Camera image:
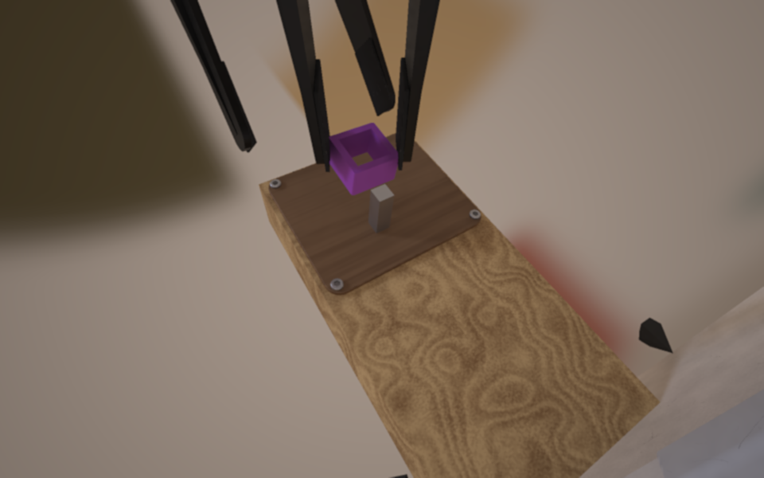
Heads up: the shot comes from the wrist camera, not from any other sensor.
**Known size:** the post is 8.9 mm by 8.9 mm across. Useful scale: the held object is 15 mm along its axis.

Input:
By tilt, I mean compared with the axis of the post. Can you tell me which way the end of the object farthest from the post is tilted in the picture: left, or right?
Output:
Right

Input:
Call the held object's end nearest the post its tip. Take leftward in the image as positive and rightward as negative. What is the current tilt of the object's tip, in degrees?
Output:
5°

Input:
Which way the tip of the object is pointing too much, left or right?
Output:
It points too much to the left.

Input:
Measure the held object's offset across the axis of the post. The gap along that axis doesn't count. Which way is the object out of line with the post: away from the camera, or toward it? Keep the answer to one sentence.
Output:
It is out of line toward the camera.

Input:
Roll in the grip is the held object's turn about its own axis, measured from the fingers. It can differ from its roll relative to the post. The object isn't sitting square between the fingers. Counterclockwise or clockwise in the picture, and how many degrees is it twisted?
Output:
Counterclockwise, 30°

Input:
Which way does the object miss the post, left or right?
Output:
left

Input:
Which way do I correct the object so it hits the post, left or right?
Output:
right
